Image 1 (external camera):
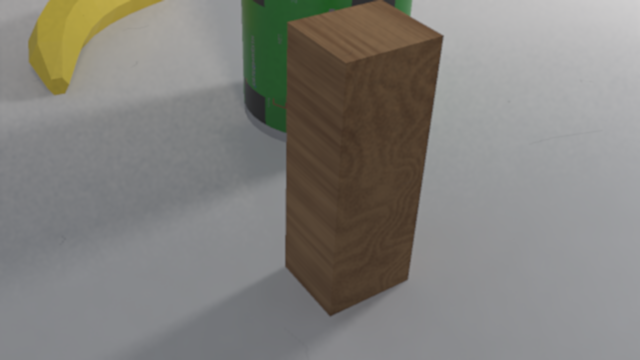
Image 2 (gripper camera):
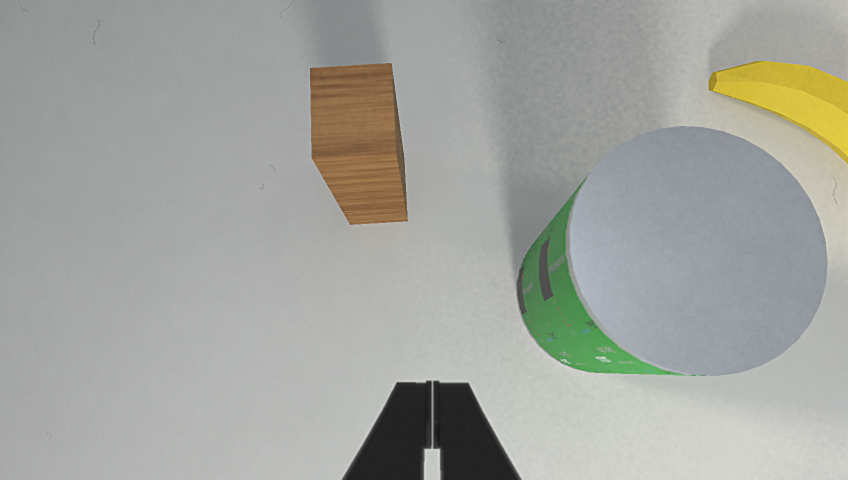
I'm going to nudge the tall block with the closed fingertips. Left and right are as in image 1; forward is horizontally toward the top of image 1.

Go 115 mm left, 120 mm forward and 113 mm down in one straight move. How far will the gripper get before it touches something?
About 61 mm
